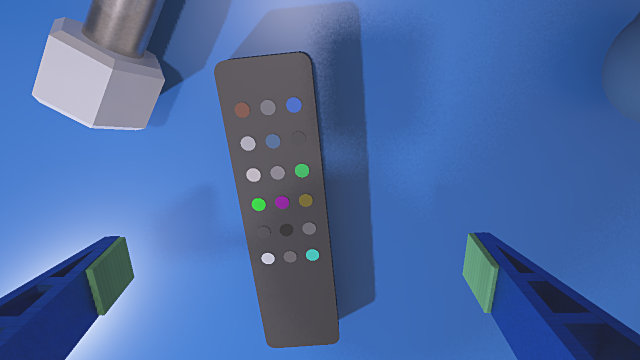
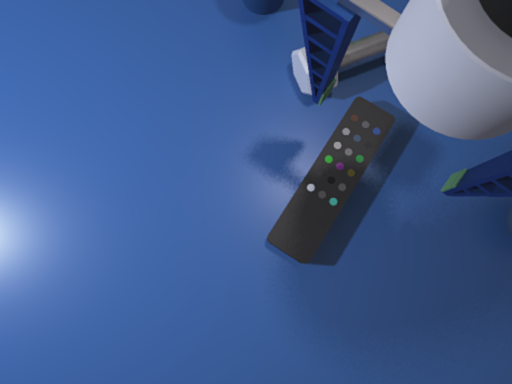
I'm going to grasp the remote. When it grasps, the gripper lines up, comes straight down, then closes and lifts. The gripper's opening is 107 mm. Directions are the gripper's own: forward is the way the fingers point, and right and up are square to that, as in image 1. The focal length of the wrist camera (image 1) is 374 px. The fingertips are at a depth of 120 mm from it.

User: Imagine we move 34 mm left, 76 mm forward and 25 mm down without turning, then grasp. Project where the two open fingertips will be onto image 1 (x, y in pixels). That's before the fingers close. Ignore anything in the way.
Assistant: [146, 219] and [345, 216]

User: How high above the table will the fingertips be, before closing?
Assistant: 11 mm

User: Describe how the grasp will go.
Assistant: It's held firmly, and lifts cleanly.

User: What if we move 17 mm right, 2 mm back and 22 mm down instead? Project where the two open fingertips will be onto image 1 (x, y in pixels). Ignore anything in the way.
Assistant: [190, 315] and [509, 313]

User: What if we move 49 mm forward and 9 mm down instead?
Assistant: [187, 214] and [424, 211]

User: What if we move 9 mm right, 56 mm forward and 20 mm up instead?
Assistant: [202, 149] and [445, 145]

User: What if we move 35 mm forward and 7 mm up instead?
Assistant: [169, 194] and [435, 190]

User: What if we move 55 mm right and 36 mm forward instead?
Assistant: [305, 206] and [568, 203]

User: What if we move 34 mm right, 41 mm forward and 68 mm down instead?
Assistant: [268, 328] and [488, 327]

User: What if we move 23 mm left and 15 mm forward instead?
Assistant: [87, 235] and [383, 231]
